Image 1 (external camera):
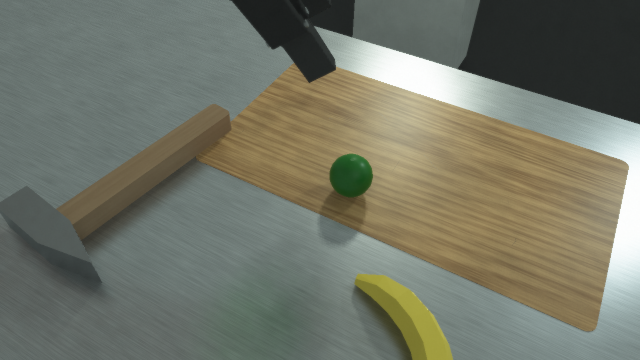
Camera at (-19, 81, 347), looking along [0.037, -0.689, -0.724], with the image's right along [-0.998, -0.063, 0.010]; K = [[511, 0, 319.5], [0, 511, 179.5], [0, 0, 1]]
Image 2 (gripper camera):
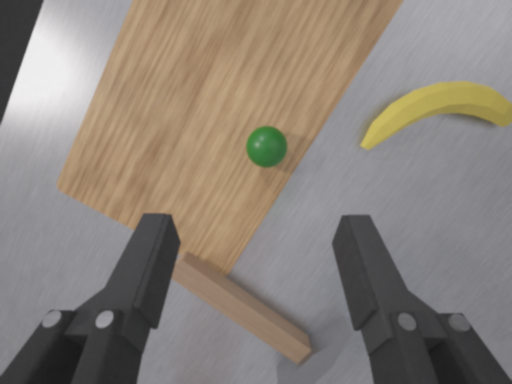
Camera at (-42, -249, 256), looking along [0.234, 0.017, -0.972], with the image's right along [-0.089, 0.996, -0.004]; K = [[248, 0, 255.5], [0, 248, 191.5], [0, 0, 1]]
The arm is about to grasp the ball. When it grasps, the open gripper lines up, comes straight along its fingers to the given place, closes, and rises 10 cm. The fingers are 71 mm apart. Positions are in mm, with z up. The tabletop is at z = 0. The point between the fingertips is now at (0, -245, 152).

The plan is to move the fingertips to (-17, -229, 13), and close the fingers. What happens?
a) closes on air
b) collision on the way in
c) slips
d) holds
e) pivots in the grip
d

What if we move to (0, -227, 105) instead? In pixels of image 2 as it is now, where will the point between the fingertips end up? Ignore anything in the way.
(285, 203)

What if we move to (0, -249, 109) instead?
(250, 201)

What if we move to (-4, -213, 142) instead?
(324, 219)

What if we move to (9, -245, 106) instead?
(255, 215)

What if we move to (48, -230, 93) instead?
(272, 262)

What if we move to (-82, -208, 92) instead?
(329, 70)

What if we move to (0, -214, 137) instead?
(317, 223)
